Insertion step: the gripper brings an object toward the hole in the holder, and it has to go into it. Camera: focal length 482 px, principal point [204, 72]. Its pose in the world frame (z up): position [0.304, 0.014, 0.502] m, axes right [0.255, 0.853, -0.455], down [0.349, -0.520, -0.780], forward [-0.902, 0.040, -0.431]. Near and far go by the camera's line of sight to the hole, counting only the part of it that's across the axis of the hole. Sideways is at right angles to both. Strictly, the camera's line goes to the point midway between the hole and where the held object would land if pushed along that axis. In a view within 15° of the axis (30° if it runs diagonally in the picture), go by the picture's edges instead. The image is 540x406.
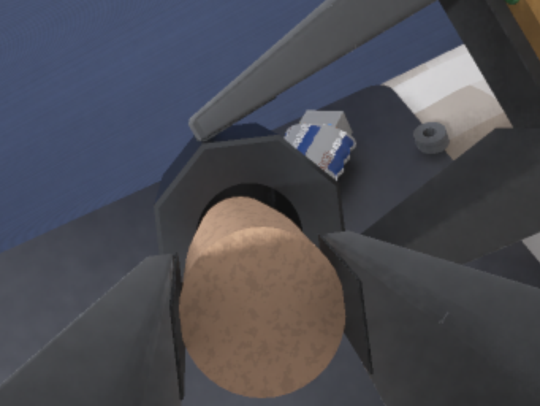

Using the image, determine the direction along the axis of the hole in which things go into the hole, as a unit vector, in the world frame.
[-0.90, 0.00, -0.44]
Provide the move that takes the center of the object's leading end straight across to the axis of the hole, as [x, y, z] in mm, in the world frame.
[0.3, 2.7, -0.7]
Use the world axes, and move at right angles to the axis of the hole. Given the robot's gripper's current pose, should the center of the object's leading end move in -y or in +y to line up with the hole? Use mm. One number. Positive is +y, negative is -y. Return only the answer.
+2.7
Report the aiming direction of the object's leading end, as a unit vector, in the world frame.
[-0.89, 0.00, -0.45]
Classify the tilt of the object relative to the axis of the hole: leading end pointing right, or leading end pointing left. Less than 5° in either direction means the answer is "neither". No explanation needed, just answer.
neither
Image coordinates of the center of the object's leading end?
[240, 240]
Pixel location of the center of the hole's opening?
[249, 237]
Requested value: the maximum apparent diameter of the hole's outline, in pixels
109
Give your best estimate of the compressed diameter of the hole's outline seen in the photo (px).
106
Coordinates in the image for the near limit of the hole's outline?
[230, 186]
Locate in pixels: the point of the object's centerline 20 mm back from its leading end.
[248, 265]
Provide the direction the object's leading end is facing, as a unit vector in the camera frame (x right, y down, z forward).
[-0.02, 0.04, 1.00]
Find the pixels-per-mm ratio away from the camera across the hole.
3.6
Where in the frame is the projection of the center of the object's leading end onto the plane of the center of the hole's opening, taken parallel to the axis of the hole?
[240, 239]
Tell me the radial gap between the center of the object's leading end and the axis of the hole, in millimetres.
2.8
